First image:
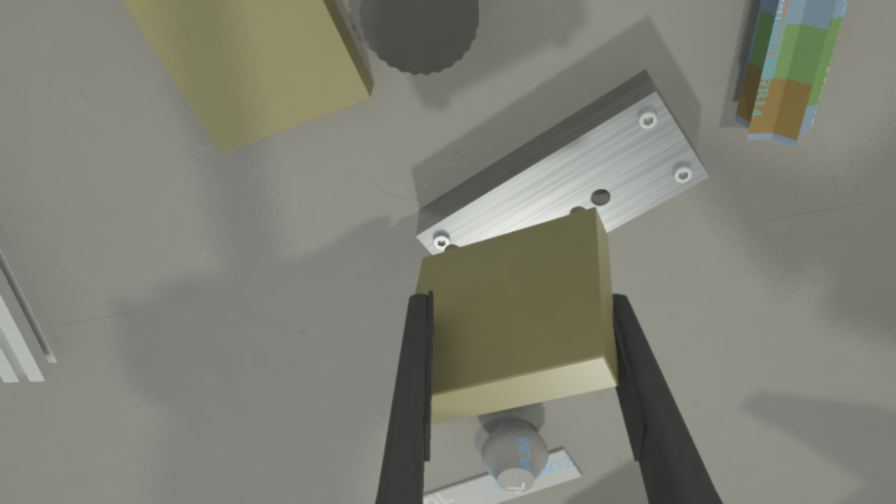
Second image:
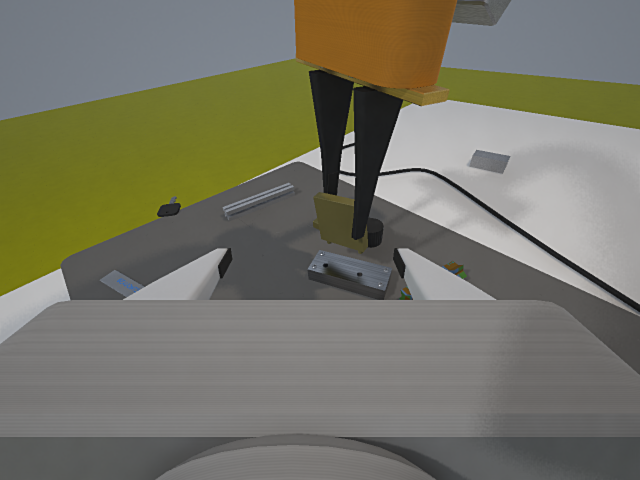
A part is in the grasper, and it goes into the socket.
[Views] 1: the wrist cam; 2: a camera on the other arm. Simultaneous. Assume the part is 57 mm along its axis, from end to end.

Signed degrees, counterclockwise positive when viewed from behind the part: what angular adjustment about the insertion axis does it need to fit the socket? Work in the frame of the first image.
+11
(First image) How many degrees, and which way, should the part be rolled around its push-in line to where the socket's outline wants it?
11° counterclockwise.
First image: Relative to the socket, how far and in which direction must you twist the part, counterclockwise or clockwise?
Twist it 11° counterclockwise.
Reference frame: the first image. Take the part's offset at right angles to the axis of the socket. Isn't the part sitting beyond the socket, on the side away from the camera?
No
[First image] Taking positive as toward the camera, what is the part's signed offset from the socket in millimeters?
+11.1 mm
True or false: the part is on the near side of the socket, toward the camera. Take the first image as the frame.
True
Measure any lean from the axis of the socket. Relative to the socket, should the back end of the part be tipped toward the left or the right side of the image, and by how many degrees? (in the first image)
Toward the right side, 5 degrees
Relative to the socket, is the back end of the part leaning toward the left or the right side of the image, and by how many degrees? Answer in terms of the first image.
Toward the left side, 5 degrees
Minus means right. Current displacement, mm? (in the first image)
9.1 mm
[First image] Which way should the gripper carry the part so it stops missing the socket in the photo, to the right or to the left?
It should carry it to the right.
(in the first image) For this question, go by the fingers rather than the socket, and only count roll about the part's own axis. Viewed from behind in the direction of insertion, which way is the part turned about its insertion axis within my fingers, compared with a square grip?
Anticlockwise
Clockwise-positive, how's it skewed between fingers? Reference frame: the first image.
-25°
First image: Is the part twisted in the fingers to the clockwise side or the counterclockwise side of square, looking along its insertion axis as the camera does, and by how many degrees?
the counterclockwise side, 25 degrees
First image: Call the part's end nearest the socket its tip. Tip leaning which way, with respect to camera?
Toward the camera.
